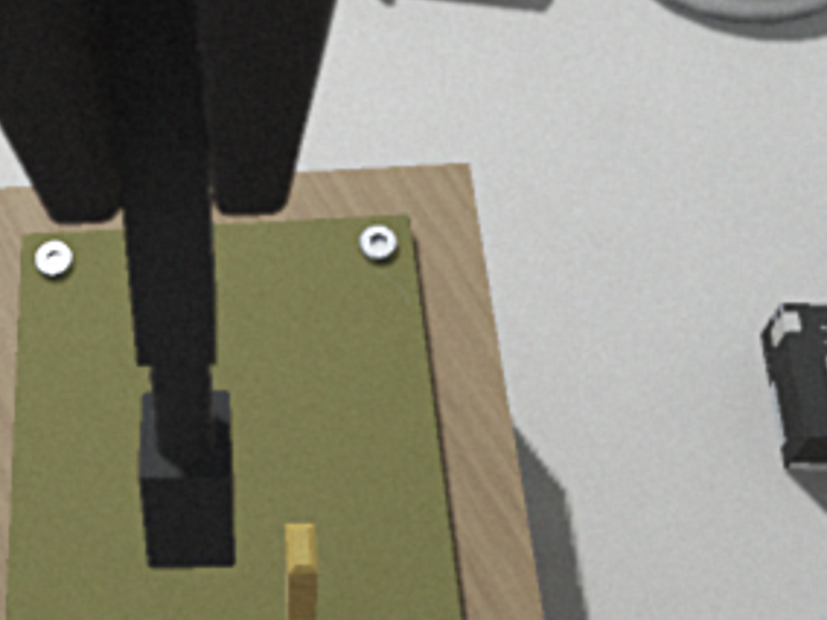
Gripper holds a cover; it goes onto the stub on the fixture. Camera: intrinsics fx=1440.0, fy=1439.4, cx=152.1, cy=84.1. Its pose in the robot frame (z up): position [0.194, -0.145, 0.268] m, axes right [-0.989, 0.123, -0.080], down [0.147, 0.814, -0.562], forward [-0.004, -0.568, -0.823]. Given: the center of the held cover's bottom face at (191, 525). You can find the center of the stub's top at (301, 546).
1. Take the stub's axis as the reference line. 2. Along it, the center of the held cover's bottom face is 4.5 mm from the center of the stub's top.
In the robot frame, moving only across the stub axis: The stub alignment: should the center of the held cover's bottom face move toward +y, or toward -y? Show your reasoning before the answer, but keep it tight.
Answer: Move to the right ≈ 11.2 mm, along [-1.00, 0.08, 0.00]
Move away from the viewer ≈ -1.7 mm, along [-0.08, -1.00, 0.00]
y: 11.2 × 0.08 + -1.7 × -1.0 = 2.6 mm
Answer: +y

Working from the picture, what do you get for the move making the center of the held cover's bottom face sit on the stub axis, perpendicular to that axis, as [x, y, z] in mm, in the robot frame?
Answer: [-11.0, 2.5, 0.0]

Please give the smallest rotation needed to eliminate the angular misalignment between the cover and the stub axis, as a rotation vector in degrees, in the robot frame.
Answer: [-21, 3, 0]

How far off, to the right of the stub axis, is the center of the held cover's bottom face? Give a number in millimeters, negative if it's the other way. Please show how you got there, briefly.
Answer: Lower end at (191, 525), stub at (301, 546)
Gap along the axis ≈ 4.5 mm
Pushed straight on, it lands at (194, 538)
Its miss has a component of 106.2 px to the left
Scale that way ≈ 9.48 px/mm
Offset = 106.2 / 9.48 = 11.2 mm
Answer: -11.2

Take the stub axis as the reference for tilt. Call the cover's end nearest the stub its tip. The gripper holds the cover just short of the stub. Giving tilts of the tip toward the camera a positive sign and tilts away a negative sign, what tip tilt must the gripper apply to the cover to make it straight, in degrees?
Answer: -21°

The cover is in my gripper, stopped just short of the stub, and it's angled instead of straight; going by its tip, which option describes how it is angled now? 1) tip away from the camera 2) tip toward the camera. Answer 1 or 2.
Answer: 2

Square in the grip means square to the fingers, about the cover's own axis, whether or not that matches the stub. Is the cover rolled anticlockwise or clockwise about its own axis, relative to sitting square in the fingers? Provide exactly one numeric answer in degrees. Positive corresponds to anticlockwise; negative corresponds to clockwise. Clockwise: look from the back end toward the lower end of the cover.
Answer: -1

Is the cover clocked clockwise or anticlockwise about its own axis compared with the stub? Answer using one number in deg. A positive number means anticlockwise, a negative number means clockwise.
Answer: -1

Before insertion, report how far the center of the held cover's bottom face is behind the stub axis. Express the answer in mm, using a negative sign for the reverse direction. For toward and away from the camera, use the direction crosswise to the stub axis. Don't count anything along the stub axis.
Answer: 1.7

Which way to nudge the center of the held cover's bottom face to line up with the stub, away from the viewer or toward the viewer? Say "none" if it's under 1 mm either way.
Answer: toward

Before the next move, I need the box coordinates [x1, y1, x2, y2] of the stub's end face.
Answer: [292, 528, 310, 564]

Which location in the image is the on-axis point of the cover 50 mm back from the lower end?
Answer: (164, 138)

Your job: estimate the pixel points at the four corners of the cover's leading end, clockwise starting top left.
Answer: (150, 483), (234, 482), (235, 569), (146, 570)

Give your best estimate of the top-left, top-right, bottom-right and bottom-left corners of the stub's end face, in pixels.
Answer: (292, 529), (307, 528), (310, 564), (295, 564)

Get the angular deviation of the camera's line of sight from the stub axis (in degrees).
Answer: 17°
